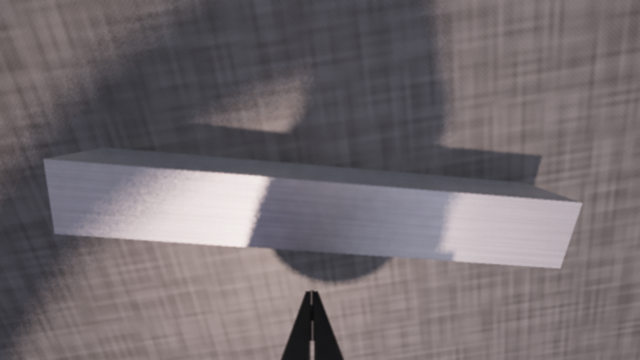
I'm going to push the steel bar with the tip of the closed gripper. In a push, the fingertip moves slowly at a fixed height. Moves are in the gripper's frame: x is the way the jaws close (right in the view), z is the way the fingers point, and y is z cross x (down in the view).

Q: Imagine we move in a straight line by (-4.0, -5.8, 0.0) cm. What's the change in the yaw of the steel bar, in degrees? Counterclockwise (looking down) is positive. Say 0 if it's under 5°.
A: -14

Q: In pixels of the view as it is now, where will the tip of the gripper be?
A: (218, 182)
